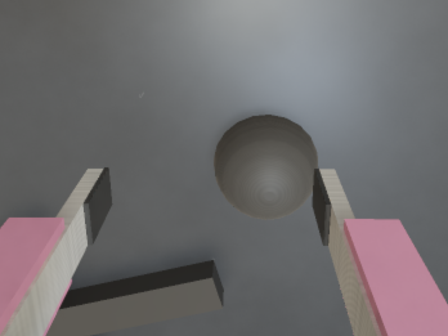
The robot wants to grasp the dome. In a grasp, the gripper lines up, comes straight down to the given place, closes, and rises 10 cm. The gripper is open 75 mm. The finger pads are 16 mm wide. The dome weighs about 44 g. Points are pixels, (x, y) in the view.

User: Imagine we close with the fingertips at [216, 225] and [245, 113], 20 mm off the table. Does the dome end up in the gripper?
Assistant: No
